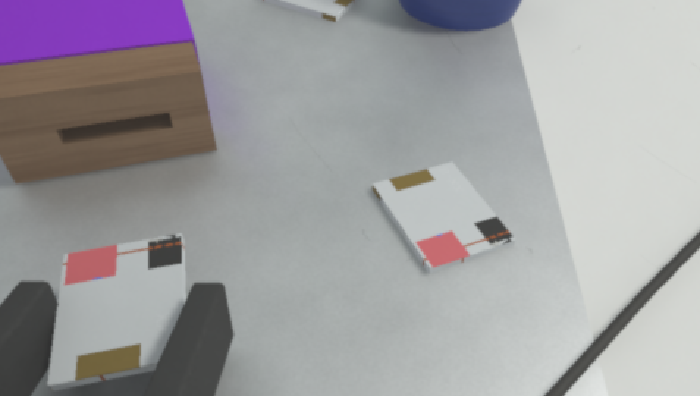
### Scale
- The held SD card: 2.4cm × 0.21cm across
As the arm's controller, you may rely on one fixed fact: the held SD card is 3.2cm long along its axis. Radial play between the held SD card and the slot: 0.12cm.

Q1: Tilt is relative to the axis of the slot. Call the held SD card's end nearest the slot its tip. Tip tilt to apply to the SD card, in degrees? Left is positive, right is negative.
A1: +7°
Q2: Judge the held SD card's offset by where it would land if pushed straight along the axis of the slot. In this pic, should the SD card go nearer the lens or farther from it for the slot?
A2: Nearer
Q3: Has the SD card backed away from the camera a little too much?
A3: Yes
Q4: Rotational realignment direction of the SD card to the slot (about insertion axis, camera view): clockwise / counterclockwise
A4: clockwise
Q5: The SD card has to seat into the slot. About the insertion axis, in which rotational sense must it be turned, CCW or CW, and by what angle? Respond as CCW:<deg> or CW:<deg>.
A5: CW:5
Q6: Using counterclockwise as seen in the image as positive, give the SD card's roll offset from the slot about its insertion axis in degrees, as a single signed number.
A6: 5
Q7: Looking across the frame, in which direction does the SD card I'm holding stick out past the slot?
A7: To the left.
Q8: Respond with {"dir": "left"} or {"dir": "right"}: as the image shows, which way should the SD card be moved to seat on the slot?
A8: {"dir": "right"}
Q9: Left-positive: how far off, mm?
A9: 2 mm
